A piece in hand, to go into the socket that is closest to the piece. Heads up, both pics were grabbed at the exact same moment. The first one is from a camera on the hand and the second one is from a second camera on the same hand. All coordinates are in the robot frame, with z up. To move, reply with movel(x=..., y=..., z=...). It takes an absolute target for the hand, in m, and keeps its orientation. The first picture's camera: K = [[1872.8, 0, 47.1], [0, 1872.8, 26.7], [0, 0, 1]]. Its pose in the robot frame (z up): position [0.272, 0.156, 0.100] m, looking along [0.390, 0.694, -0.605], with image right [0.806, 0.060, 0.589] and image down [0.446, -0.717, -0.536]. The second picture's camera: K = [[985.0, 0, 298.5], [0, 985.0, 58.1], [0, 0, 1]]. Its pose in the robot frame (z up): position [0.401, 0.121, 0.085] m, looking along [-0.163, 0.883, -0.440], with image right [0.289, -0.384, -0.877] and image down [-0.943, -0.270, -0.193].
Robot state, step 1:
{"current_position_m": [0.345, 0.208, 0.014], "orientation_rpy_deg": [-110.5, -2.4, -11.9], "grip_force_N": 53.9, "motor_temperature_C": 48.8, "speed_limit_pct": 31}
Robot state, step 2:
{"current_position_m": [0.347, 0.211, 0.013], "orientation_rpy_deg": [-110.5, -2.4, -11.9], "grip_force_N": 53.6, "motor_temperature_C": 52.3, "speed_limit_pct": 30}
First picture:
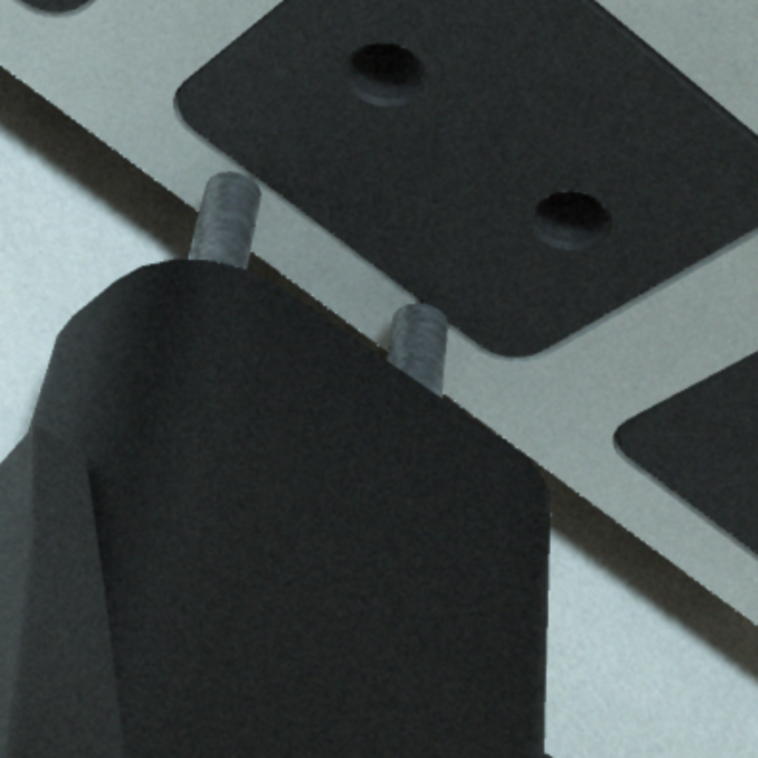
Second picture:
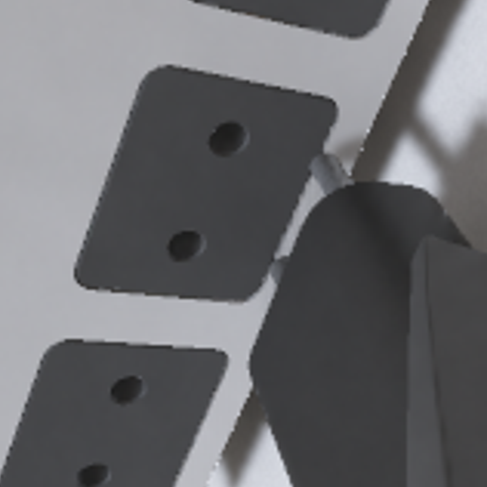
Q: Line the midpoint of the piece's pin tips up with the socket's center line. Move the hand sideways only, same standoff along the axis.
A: movel(x=0.348, y=0.211, z=0.029)
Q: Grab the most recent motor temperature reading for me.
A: 52.3 C
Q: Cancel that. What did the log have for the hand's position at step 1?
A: [0.345, 0.208, 0.014]
